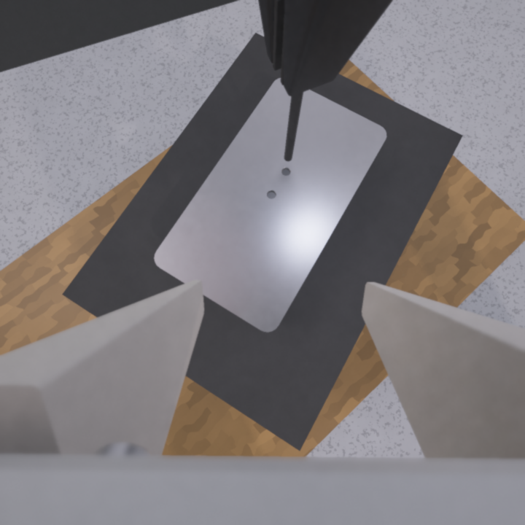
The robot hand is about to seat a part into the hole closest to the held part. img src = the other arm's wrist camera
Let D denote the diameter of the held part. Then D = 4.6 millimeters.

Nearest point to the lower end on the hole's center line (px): (286, 165)
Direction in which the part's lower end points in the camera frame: [0.00, 0.18, 0.98]
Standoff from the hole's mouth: 6 mm
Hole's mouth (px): (286, 171)
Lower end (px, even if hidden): (288, 158)
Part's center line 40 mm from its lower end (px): (296, 102)
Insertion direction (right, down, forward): [0.00, 0.18, 0.98]

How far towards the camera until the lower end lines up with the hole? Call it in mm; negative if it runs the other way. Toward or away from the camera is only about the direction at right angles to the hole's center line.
5

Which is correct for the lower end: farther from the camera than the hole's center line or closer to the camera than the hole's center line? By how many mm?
Farther, 5 mm
